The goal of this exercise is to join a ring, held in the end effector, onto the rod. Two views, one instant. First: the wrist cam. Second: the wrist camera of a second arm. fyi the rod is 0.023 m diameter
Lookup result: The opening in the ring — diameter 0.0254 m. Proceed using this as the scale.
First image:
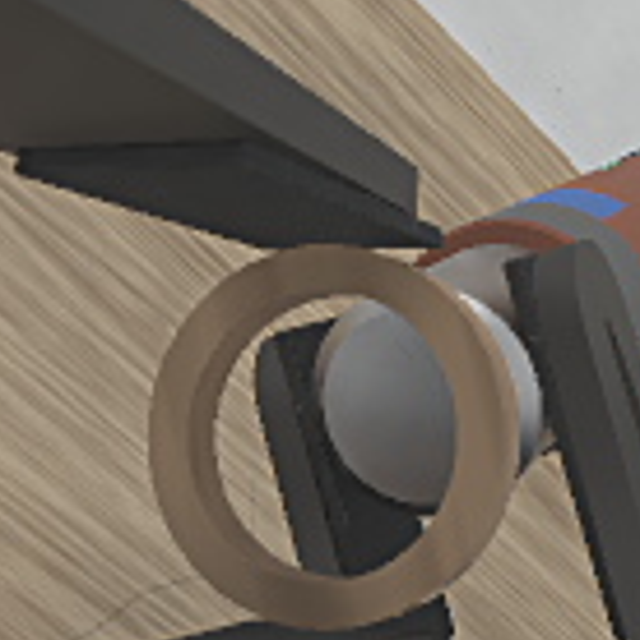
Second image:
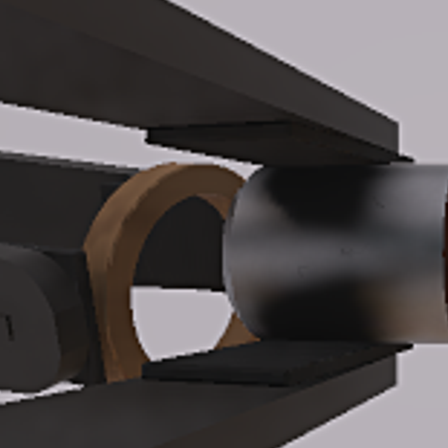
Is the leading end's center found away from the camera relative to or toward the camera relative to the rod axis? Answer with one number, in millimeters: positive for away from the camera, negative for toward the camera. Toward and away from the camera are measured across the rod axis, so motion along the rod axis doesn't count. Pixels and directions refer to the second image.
0.6
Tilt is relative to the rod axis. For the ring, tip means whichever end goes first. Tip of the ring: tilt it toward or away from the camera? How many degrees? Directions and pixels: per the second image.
Away, 15.7°
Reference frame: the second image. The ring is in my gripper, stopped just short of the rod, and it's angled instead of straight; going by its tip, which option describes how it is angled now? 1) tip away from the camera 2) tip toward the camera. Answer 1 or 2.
2
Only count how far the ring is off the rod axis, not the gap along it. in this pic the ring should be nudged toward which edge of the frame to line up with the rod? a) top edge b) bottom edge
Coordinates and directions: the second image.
a
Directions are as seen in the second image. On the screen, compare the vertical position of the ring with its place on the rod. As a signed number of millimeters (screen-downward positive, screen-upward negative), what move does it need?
-4.5 mm
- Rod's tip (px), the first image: [416, 408]
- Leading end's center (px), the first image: [342, 436]
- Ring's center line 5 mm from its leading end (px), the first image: [319, 436]
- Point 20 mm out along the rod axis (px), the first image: [332, 471]
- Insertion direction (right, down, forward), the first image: [0.30, -0.24, 0.92]
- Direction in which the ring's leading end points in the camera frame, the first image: [0.31, 0.04, 0.95]
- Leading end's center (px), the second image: [205, 286]
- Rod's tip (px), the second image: [254, 252]
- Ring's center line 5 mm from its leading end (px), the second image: [178, 283]
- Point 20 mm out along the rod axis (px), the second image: [120, 252]
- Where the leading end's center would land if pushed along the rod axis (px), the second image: [255, 286]
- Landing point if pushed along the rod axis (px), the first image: [372, 415]
